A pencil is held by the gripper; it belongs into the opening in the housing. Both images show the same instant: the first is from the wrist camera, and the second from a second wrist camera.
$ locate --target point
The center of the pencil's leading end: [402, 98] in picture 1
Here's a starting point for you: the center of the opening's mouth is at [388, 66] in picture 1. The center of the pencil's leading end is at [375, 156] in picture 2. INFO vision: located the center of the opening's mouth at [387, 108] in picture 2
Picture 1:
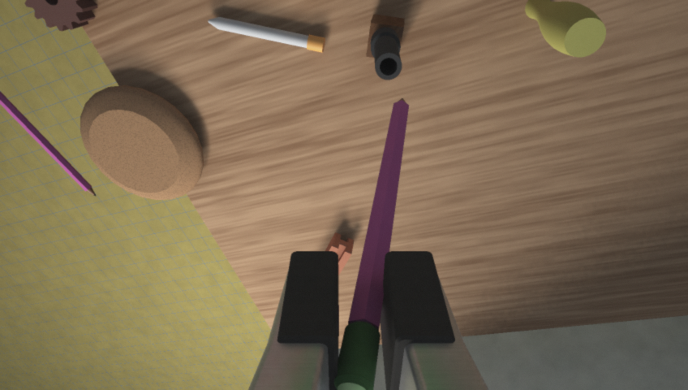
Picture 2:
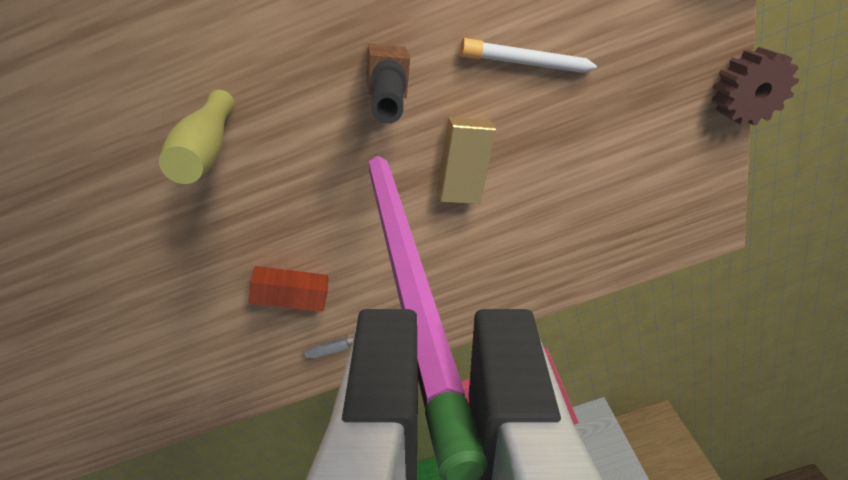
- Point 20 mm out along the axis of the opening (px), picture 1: [390, 78]
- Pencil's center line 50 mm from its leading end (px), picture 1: [392, 155]
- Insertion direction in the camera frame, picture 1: [0.05, -0.56, 0.83]
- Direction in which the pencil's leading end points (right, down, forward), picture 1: [0.18, -0.59, 0.79]
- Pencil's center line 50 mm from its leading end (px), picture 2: [392, 215]
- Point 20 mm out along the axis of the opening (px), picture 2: [386, 122]
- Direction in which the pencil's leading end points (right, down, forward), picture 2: [-0.18, -0.49, 0.85]
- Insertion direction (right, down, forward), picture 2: [-0.05, -0.54, 0.84]
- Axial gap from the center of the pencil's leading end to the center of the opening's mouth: 53.0 mm
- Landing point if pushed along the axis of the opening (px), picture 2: [379, 111]
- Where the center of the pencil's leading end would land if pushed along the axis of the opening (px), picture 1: [395, 64]
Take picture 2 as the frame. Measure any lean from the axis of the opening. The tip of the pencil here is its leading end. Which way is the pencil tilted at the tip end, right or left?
Left
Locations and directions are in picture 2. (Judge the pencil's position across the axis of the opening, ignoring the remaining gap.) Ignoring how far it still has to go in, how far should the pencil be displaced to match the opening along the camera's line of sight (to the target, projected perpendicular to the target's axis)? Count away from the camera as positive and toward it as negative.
-2.0 mm
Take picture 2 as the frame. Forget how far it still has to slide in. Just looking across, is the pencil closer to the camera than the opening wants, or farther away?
farther away
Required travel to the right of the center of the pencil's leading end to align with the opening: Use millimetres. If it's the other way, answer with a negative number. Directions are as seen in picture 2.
3.6
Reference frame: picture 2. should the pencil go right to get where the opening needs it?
yes
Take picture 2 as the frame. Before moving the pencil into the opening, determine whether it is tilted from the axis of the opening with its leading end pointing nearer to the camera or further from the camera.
Further
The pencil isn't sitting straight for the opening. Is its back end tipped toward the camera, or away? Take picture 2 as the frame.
Toward
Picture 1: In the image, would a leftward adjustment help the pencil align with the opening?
Yes
